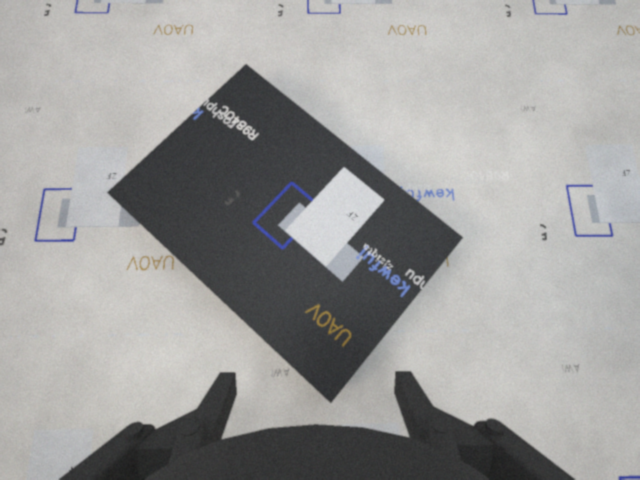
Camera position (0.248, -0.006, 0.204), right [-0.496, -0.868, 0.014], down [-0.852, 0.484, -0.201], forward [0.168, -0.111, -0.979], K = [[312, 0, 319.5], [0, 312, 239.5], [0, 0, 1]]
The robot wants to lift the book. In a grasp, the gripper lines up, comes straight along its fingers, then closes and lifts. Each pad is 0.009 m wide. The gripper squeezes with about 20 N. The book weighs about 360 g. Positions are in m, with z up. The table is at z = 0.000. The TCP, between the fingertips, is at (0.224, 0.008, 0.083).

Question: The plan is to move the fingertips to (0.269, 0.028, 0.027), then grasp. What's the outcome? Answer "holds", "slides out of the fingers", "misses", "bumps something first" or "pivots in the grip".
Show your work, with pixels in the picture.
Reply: Open fingertips: (192, 300) and (295, 299)
Their height above the table: 0.027 m
Way in: clear.
Between the pads: nothing. They close 0.006 m short of it.
Answer: misses

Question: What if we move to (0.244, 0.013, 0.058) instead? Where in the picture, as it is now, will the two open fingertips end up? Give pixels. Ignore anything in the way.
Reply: (221, 333) and (348, 332)

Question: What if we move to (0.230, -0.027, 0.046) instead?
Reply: (313, 315) and (428, 314)

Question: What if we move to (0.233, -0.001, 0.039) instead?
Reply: (264, 335) and (377, 334)
